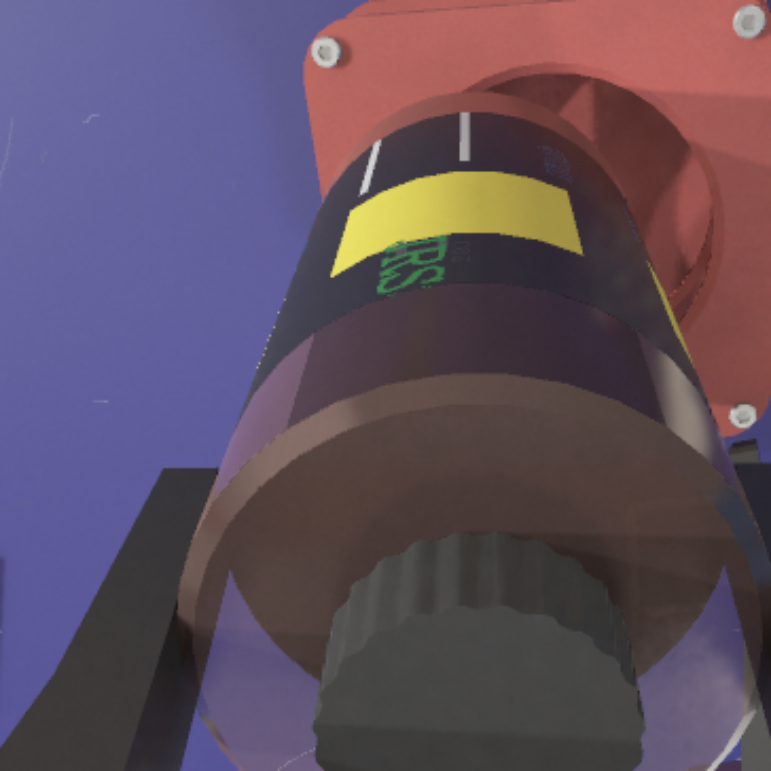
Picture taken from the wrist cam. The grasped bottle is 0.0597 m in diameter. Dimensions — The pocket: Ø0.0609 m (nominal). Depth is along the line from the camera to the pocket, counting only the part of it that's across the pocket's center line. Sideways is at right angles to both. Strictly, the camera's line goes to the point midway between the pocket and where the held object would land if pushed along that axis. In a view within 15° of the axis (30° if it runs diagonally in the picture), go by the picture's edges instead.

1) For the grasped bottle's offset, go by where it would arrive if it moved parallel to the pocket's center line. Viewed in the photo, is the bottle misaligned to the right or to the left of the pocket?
Left

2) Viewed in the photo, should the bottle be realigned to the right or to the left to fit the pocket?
Right

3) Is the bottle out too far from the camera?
Yes

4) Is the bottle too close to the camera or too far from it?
Too far

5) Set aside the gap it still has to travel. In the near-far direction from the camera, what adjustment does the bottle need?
Move it nearer the camera.

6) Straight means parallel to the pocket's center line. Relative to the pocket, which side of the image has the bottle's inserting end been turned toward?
Left

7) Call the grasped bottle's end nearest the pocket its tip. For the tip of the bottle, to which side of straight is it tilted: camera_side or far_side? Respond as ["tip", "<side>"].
["tip", "far_side"]
